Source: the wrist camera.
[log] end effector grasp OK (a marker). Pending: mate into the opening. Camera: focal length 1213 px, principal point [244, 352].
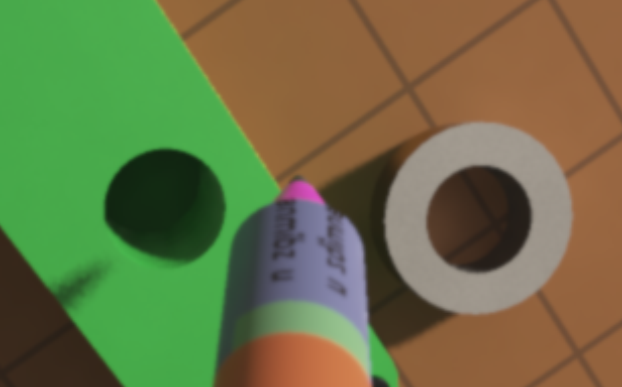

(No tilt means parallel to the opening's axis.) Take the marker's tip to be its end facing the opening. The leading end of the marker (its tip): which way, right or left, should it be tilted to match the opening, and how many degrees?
Left, 13°
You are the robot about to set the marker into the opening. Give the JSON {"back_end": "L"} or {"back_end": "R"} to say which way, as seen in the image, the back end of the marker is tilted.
{"back_end": "L"}
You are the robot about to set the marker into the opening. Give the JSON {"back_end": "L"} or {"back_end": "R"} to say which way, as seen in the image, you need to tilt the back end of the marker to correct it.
{"back_end": "R"}
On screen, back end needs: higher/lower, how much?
Higher, 15°
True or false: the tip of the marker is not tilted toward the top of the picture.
False
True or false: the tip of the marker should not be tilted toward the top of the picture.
True
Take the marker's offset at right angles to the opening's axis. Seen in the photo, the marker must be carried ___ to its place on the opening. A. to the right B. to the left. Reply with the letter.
B
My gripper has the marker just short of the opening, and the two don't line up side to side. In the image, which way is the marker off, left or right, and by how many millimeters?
Right, 16 mm
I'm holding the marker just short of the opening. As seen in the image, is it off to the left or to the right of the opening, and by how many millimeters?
To the right, 16 mm
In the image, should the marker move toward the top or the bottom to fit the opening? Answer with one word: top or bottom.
bottom
